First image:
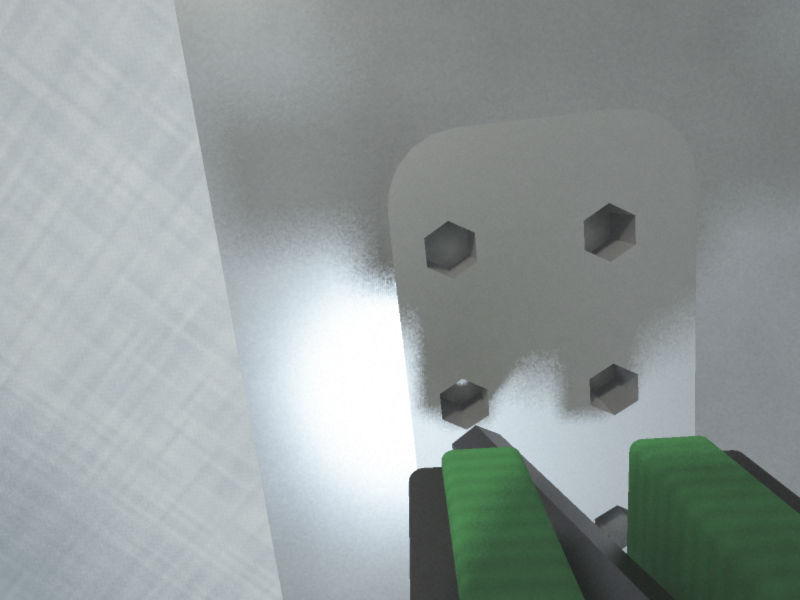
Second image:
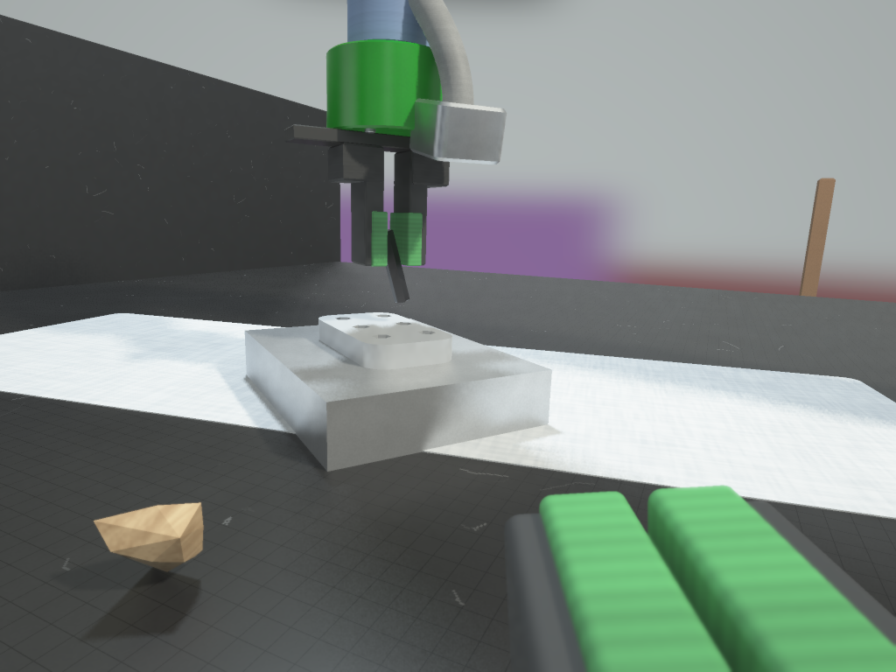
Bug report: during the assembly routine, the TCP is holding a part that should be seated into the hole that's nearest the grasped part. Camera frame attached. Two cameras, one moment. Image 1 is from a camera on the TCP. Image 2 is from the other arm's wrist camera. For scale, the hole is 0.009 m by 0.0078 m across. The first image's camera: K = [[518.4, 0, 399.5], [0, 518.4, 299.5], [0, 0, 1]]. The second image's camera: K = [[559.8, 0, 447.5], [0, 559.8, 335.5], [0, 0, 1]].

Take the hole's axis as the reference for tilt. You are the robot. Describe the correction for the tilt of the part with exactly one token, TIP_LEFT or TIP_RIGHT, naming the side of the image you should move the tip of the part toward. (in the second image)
TIP_LEFT

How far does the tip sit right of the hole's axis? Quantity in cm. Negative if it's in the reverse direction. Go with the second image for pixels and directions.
-0.09

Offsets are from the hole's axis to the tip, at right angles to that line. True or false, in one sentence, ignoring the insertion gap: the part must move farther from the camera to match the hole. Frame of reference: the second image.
False, it must not move farther from the camera.

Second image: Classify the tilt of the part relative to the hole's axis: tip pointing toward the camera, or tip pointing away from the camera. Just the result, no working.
Away
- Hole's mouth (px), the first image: x=464, y=404
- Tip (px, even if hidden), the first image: x=475, y=451
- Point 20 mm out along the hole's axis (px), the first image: x=482, y=468
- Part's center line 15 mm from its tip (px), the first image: x=528, y=510
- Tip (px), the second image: x=402, y=301
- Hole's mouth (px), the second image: x=403, y=323
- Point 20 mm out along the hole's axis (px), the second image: x=404, y=286
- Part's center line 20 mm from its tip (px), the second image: x=393, y=264
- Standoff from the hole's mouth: 1.18 cm
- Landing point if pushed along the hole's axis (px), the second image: x=402, y=322
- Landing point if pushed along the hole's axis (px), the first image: x=465, y=415
